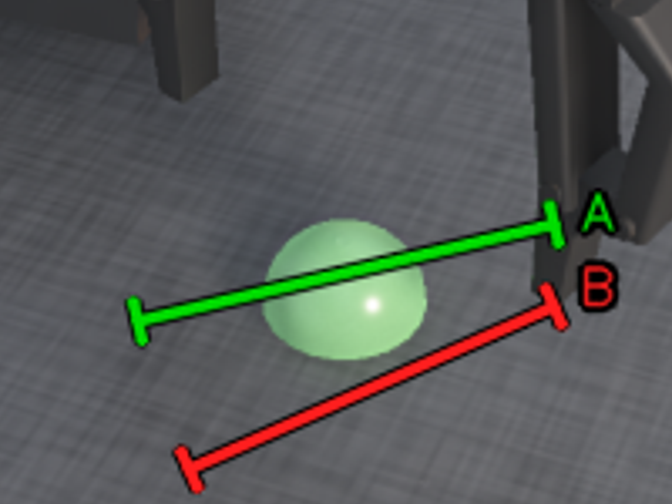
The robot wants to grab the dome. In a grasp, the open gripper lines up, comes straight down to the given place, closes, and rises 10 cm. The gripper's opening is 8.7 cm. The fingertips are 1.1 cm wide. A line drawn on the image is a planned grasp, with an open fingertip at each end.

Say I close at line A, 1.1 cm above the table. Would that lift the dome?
No.
